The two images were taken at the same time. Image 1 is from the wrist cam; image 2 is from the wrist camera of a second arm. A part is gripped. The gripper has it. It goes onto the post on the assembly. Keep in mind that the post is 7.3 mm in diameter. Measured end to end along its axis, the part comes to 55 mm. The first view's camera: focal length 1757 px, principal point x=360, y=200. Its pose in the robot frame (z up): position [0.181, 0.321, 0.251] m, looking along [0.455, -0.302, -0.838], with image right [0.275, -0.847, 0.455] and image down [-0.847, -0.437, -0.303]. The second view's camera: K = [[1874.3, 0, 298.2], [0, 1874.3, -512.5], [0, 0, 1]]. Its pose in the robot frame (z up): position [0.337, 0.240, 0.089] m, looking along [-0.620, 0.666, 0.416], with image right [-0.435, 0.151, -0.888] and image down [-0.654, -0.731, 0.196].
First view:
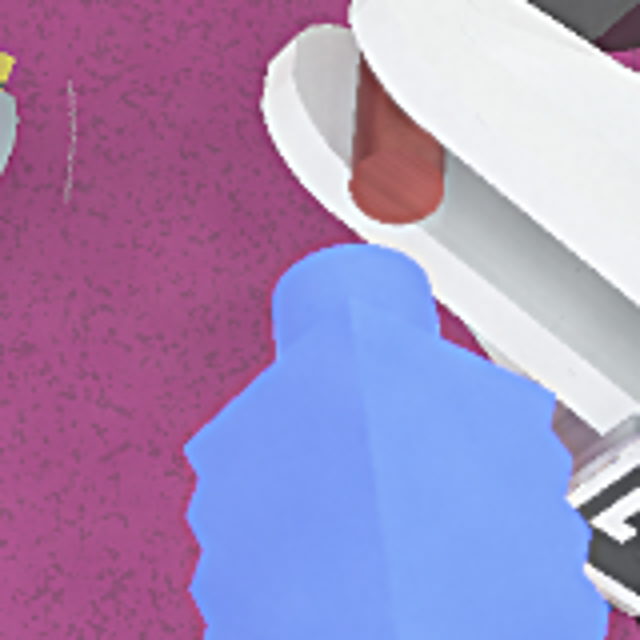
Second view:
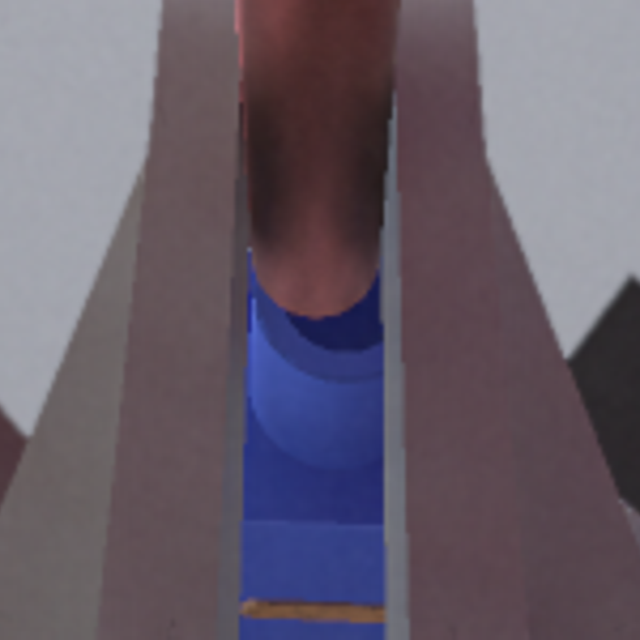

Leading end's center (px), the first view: x=351, y=297
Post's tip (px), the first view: x=396, y=188
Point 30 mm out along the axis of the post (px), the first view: x=380, y=488
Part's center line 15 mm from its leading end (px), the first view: x=376, y=467
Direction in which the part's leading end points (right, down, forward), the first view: [-0.11, -0.69, 0.71]
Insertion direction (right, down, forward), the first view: [0.05, -0.63, 0.78]
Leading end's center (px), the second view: x=344, y=290
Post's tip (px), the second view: x=315, y=249
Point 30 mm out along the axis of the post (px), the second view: x=314, y=414
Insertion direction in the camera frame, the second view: [0.00, -0.67, -0.74]
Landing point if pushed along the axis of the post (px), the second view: x=347, y=212
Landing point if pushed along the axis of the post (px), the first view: x=360, y=187
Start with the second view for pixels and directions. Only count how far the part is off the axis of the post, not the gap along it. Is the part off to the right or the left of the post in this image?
The right
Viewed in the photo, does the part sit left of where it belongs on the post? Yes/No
No
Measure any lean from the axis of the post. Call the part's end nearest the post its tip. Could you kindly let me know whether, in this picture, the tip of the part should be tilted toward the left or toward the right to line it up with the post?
The tip should be tilted toward the left.
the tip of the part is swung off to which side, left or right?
right
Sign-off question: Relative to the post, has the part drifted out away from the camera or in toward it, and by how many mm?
Out away from the camera, 2.1 mm
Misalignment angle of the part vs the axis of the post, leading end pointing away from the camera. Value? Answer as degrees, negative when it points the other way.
10
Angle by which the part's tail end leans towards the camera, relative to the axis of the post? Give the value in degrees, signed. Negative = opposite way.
10
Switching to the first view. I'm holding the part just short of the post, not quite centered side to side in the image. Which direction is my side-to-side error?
Leftward.
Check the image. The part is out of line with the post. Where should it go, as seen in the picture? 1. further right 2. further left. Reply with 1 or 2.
1
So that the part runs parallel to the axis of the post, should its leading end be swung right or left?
Right
